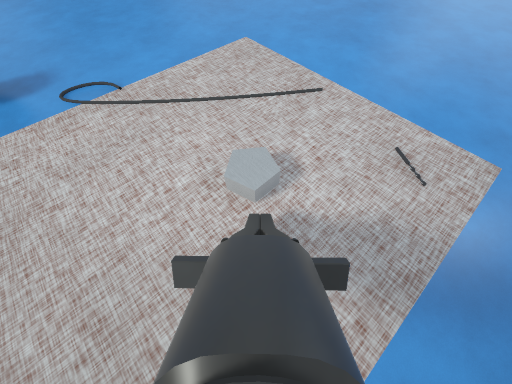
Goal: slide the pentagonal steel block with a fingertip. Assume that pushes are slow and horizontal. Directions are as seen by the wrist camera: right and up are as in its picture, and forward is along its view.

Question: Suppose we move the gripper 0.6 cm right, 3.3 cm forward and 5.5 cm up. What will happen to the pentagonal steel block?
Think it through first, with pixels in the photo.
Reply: The push goes from (260, 225) to (265, 164).
In the photo, it goes mostly up.
The center of mass is at (251, 172).
The push's line passes right of the center of mass.
Pushing up, right of the center of mass, turns it counterclockwise.
Answer: It slides, and turns counterclockwise by about 25° (seen from above).
